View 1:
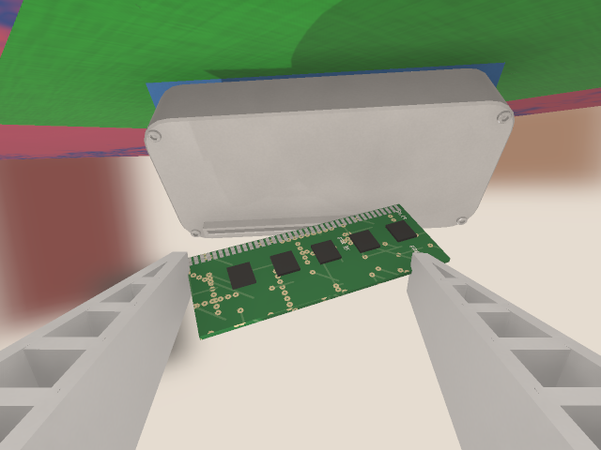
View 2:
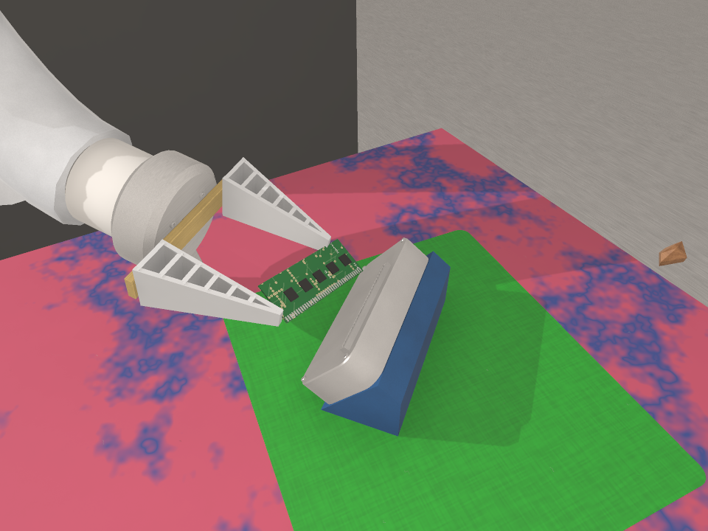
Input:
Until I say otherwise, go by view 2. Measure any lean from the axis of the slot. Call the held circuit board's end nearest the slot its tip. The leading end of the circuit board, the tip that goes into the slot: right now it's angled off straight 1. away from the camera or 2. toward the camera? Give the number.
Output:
2

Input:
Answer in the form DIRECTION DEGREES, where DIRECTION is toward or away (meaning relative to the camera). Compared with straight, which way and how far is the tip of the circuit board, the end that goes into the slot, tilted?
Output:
toward 18

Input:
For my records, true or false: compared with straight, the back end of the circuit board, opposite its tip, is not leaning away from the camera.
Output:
False

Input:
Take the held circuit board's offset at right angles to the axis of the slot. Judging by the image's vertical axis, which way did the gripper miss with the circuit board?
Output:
Down

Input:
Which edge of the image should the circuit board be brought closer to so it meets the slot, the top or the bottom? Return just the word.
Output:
top

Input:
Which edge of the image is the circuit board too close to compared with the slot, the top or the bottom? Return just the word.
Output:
bottom

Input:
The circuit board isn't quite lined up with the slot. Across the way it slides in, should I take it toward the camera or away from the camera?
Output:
toward

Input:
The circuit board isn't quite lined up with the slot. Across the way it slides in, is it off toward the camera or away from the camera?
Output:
away

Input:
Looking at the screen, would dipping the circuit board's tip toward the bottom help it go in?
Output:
No

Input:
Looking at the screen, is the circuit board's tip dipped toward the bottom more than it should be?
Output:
Yes

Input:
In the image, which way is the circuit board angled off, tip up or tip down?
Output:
Tip down
